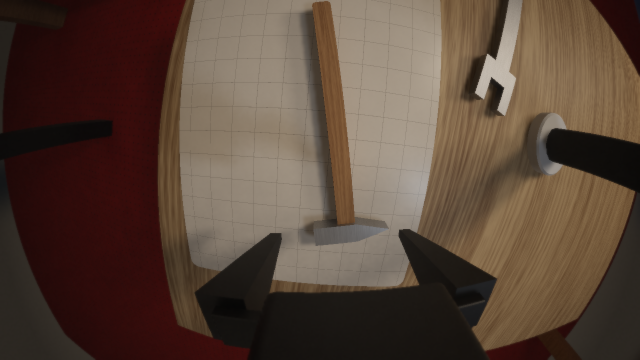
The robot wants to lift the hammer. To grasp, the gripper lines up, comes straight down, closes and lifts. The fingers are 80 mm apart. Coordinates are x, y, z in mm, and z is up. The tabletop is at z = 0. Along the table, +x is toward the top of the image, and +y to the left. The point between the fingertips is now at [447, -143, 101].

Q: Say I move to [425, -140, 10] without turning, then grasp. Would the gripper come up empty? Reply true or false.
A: false

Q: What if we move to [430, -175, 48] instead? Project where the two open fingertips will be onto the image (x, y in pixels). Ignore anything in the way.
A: [327, 226] and [412, 222]

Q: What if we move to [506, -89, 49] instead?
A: [228, 143] and [321, 138]

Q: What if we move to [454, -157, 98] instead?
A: [302, 224] and [416, 220]

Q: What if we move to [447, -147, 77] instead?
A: [291, 221] and [394, 218]

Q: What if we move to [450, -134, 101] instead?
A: [268, 232] and [386, 230]

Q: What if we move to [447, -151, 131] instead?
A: [286, 260] and [424, 254]

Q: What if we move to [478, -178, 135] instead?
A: [336, 214] and [476, 206]
